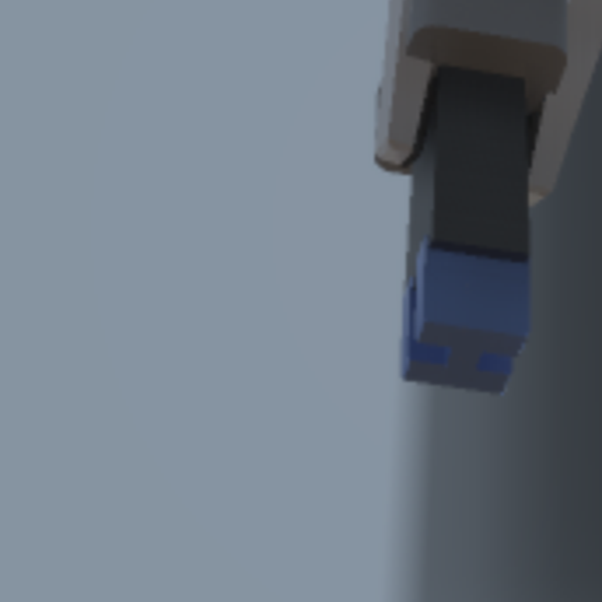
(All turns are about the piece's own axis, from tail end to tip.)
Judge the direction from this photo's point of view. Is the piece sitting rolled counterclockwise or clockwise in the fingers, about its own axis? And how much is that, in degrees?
counterclockwise, 9 degrees

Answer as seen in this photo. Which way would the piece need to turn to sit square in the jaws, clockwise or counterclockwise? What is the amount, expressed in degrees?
clockwise, 9 degrees
